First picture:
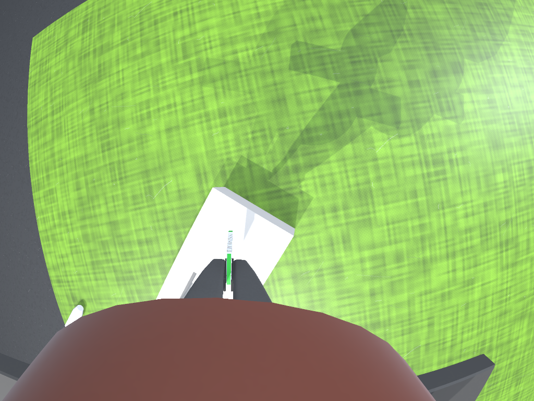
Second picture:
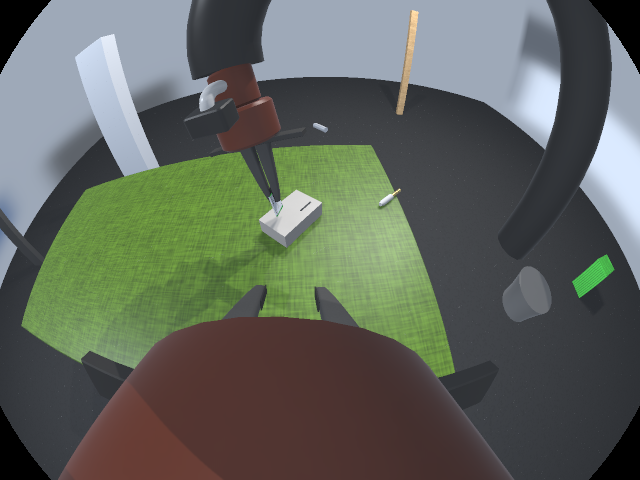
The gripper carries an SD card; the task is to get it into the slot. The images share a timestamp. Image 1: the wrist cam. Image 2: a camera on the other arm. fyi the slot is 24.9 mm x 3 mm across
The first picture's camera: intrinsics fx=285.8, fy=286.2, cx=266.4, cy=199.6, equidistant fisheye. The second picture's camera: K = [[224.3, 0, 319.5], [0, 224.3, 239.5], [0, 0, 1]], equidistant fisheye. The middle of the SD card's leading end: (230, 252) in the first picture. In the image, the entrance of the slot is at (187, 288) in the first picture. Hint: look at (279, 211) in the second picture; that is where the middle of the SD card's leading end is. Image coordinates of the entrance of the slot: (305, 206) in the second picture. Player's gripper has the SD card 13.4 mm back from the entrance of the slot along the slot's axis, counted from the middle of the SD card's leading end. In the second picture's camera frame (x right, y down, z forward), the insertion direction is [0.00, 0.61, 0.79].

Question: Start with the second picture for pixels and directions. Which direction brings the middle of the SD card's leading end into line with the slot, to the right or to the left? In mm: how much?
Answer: right, 38 mm
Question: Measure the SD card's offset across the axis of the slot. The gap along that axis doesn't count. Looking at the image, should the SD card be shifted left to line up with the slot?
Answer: No
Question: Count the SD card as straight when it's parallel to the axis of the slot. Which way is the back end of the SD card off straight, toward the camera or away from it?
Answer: Away from the camera, by 11°.
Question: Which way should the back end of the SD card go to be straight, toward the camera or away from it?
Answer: Toward the camera, by 11°.
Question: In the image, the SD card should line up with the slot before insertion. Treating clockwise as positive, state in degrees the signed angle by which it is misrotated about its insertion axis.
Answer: -27°
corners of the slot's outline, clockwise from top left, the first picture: (193, 271), (197, 274), (181, 304), (177, 301)
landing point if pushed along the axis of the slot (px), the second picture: (281, 217)
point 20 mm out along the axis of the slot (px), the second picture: (305, 196)
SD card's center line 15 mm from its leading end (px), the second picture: (276, 202)
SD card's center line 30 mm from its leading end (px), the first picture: (228, 277)
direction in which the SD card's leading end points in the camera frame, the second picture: [0.21, 0.71, 0.67]
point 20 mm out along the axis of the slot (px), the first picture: (173, 300)
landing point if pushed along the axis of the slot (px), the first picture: (236, 246)
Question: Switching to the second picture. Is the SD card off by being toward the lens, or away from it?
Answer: Toward the lens, 18 mm.
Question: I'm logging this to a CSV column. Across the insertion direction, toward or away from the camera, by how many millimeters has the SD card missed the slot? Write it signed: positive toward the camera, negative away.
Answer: 18
